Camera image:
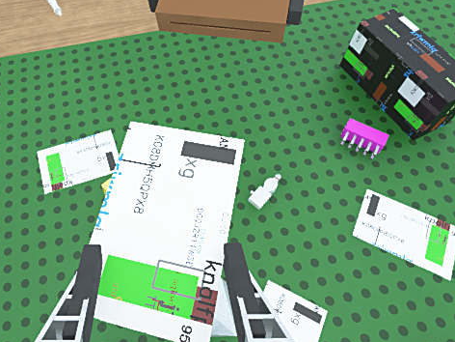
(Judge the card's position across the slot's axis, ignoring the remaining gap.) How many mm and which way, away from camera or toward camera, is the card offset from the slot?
3 mm toward the camera.

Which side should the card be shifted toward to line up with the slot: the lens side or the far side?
the far side

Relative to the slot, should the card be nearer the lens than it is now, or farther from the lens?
Farther

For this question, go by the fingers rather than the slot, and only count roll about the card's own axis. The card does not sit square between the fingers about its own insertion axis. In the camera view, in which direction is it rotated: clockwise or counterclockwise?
Counterclockwise

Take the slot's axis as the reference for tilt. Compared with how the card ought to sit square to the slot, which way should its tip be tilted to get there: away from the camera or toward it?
Toward it

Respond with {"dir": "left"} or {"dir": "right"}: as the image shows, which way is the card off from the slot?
{"dir": "left"}

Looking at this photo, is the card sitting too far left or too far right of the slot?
It's sitting too far left.

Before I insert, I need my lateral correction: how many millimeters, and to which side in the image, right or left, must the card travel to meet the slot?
3 mm, right
